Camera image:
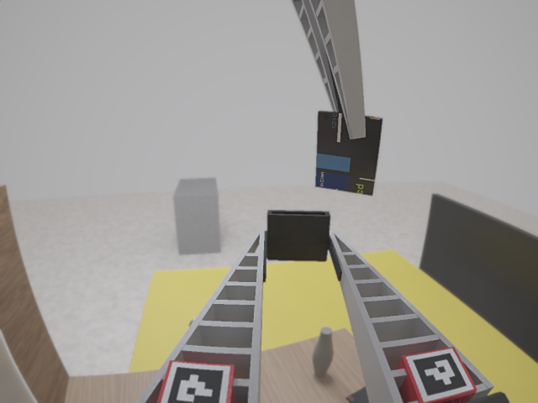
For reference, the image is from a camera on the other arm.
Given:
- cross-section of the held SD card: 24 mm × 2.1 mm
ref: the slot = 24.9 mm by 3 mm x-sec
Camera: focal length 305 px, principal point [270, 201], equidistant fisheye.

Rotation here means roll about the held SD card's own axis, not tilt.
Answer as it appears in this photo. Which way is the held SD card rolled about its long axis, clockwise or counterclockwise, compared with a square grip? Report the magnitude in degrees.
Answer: Clockwise, 23°
